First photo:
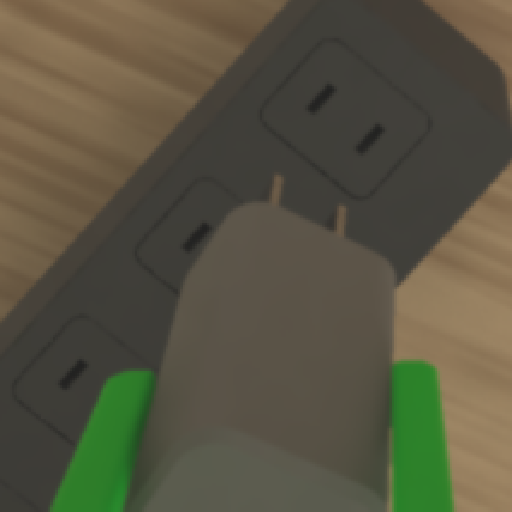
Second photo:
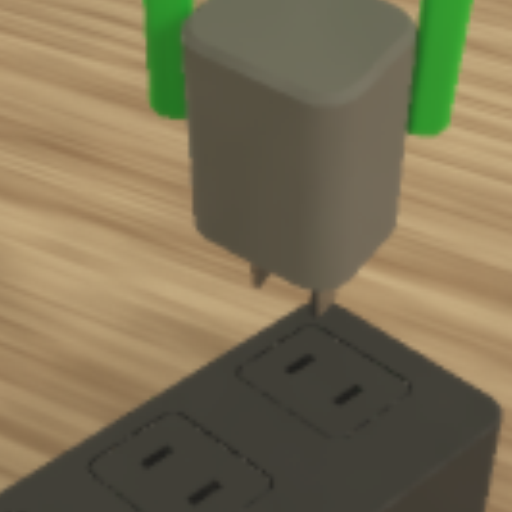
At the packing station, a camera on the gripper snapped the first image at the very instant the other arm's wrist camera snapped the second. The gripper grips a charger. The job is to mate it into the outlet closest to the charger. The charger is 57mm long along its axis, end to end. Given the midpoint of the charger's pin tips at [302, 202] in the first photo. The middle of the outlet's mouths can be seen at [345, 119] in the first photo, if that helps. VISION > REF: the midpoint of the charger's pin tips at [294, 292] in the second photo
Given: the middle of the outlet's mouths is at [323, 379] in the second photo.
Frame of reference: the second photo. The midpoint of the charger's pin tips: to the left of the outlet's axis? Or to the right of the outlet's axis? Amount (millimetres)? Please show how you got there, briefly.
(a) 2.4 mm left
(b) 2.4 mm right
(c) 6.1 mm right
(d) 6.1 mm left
Tip at [294, 292], outlet at [323, 379]
Gap along the axis ≈ 22.7 mm
Pushed straight in, it lands at [291, 389]
Its miss has a component of 32.1 px to the left
Scale that way ≈ 5.23 px/mm
Offset = 32.1 / 5.23 = 6.1 mm
So: d

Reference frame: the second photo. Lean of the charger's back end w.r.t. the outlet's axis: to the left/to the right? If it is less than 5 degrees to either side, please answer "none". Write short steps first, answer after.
Tip at [294, 292]
50 mm back along its center line: [298, 60]
If it were straight, that would be at [302, 25]
The difference has a component of 2.3 px to the left
At about 6.67 px/mm, that's 2.3 / 6.67 = 0.3 mm
Its back end leans asin(0.3 / 50) = 0° that way
So: none

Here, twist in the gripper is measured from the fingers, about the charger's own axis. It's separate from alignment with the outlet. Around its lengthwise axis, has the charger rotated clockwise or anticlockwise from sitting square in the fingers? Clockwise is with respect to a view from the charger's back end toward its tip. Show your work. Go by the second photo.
Across its tip, its midline runs from [261, 275] to [327, 309]
Square in the fingers, that would run from [254, 290] to [333, 294]
So it's rolled about 31° clockwise
So: Clockwise

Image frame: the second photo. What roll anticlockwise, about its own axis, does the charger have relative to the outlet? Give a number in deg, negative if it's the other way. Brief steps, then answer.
Across its tip, its midline runs from [261, 275] to [327, 309]
Matched to the outlet, that would run from [266, 271] to [322, 313]
So it's rolled about 10° anticlockwise
So: 10

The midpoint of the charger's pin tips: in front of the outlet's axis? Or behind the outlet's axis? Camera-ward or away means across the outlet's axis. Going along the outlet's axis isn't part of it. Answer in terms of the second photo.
In front

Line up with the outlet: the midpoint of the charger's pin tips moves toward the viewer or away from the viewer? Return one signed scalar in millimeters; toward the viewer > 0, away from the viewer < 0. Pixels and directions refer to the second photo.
-3.2

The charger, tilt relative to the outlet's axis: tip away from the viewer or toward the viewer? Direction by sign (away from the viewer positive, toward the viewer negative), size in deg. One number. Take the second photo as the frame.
11

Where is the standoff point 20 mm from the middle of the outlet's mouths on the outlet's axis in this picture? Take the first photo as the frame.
[337, 175]

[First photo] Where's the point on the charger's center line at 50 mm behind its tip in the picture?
[260, 483]

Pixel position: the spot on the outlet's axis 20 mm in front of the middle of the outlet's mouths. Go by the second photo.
[328, 295]

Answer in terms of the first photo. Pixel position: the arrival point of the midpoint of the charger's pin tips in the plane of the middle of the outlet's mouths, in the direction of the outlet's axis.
[314, 136]
